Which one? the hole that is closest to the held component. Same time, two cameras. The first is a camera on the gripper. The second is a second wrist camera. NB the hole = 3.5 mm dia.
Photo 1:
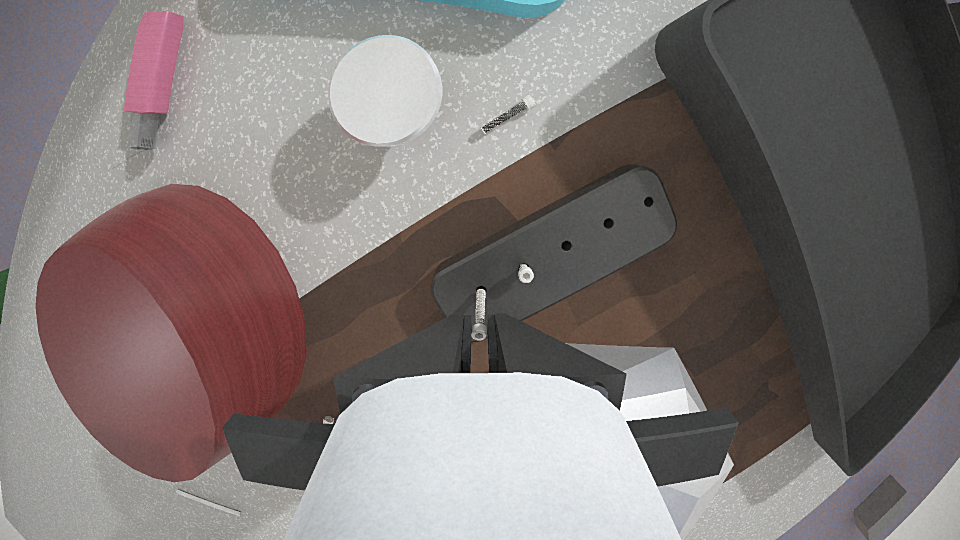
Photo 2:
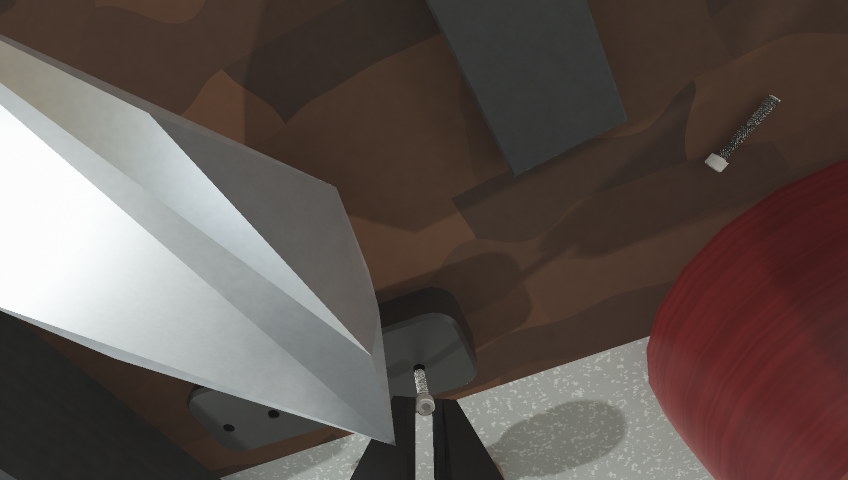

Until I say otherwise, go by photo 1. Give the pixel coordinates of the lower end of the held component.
(481, 292)
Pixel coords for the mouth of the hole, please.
(481, 291)
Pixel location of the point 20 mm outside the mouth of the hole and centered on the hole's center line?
(481, 314)
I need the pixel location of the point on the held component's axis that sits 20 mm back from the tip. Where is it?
(479, 335)
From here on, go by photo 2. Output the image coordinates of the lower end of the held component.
(419, 373)
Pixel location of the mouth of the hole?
(419, 369)
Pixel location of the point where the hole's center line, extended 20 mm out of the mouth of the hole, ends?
(419, 425)
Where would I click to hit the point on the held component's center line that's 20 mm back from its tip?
(425, 407)
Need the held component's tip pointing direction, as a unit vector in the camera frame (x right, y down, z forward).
[-0.09, -0.17, 0.98]
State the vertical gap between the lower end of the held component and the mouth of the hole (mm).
1.6 mm
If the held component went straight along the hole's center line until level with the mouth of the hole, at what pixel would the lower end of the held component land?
(419, 369)
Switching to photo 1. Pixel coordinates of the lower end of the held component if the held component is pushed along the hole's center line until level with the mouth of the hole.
(481, 290)
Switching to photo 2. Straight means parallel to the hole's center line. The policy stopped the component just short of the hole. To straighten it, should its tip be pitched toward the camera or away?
Its tip should be pitched toward the camera.
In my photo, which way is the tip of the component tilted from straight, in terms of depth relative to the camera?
Away from the camera
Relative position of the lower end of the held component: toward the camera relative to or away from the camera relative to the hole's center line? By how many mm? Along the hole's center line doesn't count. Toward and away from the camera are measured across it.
away, 0.2 mm
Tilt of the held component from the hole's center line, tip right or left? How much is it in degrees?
left, 4 deg
